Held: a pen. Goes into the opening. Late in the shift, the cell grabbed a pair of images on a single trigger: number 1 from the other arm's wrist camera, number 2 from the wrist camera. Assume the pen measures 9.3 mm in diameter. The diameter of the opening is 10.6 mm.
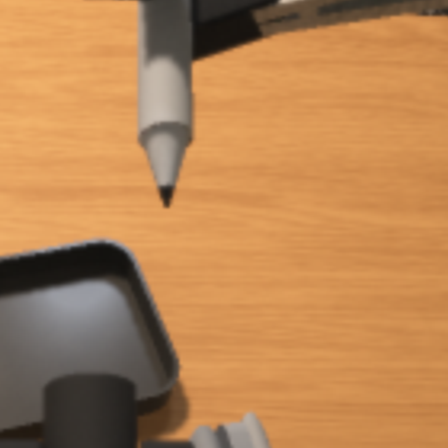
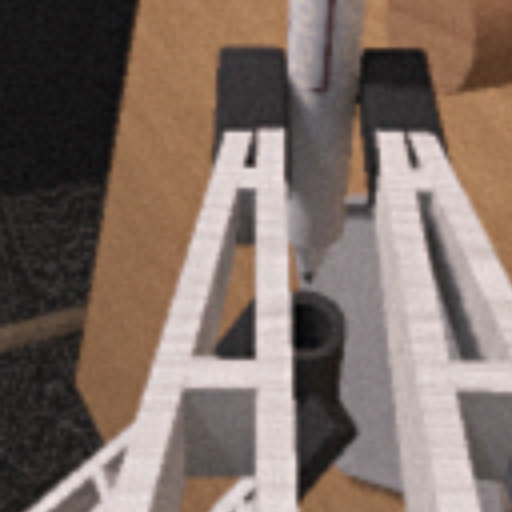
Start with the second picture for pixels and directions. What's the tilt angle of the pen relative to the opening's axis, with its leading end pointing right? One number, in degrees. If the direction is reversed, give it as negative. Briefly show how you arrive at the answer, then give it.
Leading end at [308, 280]
30 mm back along its center line: [318, 139]
If it were straight, that would be at [318, 136]
The difference has a component of 0.3 px right
At about 7.34 px/mm, that's 0.3 / 7.34 = 0.0 mm
Its back end leans asin(0.0 / 30) = 0° that way
Answer: 0
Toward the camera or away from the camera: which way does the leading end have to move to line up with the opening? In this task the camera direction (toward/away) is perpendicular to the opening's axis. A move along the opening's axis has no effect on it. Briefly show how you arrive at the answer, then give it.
The second picture: leading end at [308, 280], opening at [303, 322]
The first picture: leading end at [166, 206], opening at [89, 387]
Let g be the gap along the axis, d the offset away from the second picture's camera, and s the offset to the right in the second picture
s ≈ 0.3 mm
In the second picture it looks 6.3 mm out along the axis: 0.62 g + 0.79 d = 6.3
In the first picture it looks 29.7 mm out along the axis: 0.95 g - 0.15 d - 0.29 s = 29.7
Solving: g = 29.0 mm, d = -14.8 mm
Answer: away
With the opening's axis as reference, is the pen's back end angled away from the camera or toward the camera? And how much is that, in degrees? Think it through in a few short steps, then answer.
Leading end at [308, 280]
30 mm back along its center line: [318, 139]
If it were straight, that would be at [318, 136]
The difference has a component of 3.4 px toward the camera
At about 4.93 px/mm, that's 3.4 / 4.93 = 0.7 mm
Its back end leans asin(0.7 / 30) = 1° that way, so its leading end points away from the camera
Answer: toward, 1°
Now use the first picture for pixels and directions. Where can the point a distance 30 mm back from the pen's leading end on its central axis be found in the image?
[164, 50]
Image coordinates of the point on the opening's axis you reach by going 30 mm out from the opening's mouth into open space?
[86, 225]
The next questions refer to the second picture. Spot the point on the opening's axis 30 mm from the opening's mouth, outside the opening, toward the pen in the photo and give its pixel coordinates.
[311, 207]
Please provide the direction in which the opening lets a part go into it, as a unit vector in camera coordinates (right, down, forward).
[-0.01, 0.79, 0.61]
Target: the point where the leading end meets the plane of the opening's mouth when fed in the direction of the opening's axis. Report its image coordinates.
[300, 392]
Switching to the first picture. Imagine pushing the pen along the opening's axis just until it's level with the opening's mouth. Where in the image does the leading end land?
[173, 372]
